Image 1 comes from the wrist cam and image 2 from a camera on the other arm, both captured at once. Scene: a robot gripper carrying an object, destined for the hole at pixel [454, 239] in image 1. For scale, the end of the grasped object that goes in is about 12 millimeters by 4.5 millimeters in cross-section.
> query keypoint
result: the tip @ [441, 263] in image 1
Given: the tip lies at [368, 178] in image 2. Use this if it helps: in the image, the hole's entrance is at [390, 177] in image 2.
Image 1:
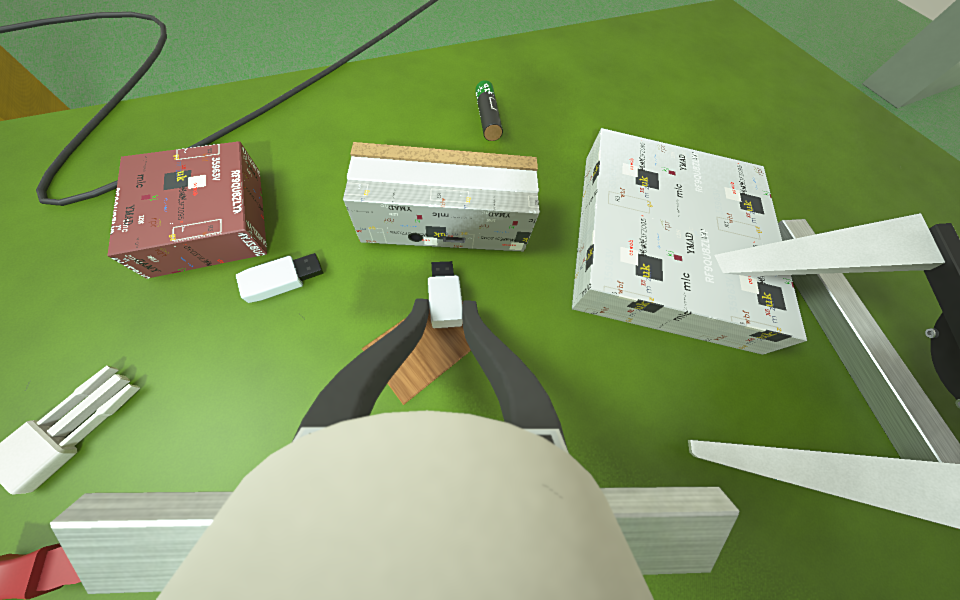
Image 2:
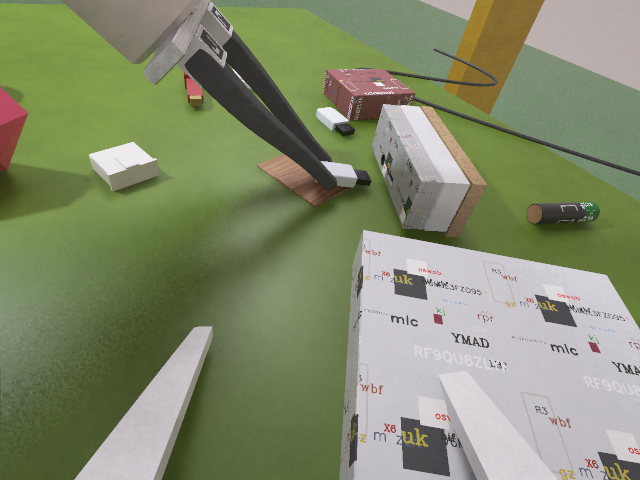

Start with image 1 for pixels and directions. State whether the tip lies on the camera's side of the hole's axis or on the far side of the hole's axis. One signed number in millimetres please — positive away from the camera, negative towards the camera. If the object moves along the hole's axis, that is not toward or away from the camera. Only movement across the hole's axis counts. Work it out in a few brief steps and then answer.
Image 1: tip at [441, 263], hole at [454, 239]
Image 2: tip at [368, 178], hole at [390, 177]
Let g be the gap along the axis, d the offset away from image 1's camera, and s the offset to the right in image 1
s ≈ -6.3 mm
In image 1 it looks 13.9 mm out along the axis: 0.81 g + 0.58 d + 0.01 s = 13.9
In image 2 it looks 1.7 mm across the axis (down is positive): 0.82 d + 0.57 s = 1.7
Solving: g = 12.6 mm, d = 6.5 mm
So: 6.5
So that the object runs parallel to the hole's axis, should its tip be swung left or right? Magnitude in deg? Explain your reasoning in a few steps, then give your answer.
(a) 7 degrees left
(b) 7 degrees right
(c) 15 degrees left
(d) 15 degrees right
Tip at [441, 263]
30 mm back along its center line: [446, 308]
If it were straight, that would be at [439, 312]
The difference has a component of 6.9 px right
At about 1.92 px/mm, that's 6.9 / 1.92 = 3.6 mm
Its tail end leans asin(3.6 / 30) = 7° that way, so its tip points left
So: b
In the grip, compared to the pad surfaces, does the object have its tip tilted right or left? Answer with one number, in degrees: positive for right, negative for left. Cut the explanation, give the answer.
-7
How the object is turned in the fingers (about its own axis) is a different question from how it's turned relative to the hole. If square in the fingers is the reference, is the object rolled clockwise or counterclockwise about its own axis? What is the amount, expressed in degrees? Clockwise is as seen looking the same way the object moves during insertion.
Counterclockwise, 1 degree
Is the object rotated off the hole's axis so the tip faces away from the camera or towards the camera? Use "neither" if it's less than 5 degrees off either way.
Away
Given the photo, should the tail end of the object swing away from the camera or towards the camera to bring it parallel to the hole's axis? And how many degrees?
Away, 9 degrees
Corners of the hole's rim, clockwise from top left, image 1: [442, 236], [465, 237], [465, 243], [443, 241]
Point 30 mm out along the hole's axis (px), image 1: [452, 286]
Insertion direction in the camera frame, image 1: [0.00, -0.90, 0.43]
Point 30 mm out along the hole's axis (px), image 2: [347, 174]
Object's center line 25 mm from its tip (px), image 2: [335, 174]
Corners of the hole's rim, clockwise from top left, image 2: [388, 168], [393, 179], [391, 186], [386, 175]
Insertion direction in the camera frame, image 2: [0.98, 0.04, 0.17]
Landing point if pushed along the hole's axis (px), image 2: [385, 179]
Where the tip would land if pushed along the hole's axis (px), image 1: [442, 245]
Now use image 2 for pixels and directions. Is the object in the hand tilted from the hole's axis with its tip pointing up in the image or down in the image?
Down
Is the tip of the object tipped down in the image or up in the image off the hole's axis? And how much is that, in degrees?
Down, 3 degrees
